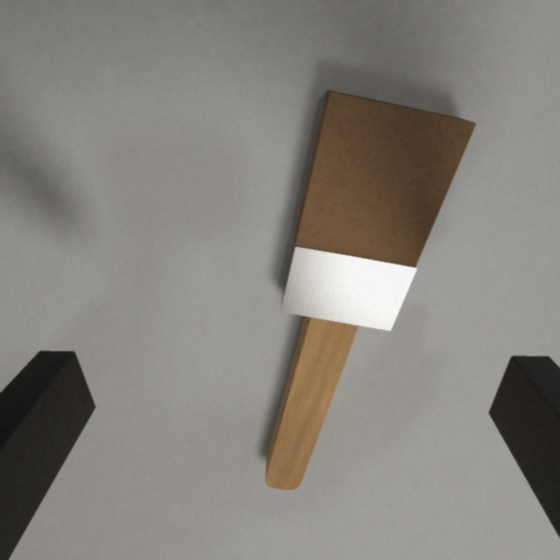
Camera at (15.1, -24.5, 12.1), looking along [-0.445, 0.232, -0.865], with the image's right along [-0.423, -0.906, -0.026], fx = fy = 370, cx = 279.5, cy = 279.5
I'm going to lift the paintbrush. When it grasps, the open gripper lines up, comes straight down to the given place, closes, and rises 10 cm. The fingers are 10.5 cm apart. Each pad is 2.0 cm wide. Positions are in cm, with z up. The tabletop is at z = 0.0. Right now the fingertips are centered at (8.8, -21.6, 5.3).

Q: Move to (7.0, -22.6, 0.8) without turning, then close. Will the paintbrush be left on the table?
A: No

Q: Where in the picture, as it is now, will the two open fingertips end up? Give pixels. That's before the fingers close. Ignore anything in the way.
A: (192, 317) and (473, 319)

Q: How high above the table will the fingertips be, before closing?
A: 0.8 cm

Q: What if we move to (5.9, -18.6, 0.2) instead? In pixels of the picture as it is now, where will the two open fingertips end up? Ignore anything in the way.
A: (130, 359) and (375, 362)
